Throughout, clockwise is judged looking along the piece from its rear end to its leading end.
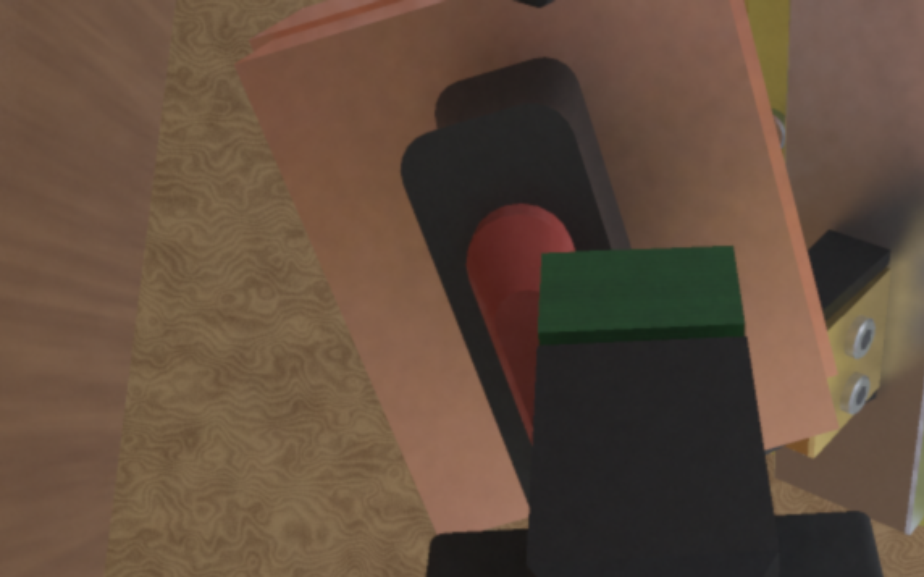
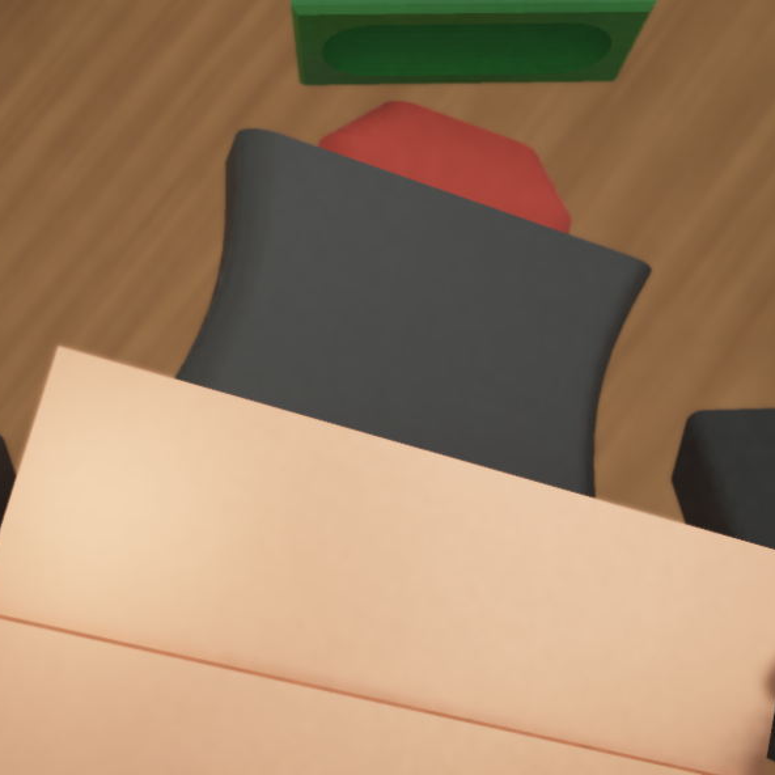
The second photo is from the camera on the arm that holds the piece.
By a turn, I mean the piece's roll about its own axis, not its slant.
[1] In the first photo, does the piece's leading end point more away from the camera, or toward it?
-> toward
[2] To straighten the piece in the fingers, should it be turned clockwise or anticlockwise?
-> anticlockwise
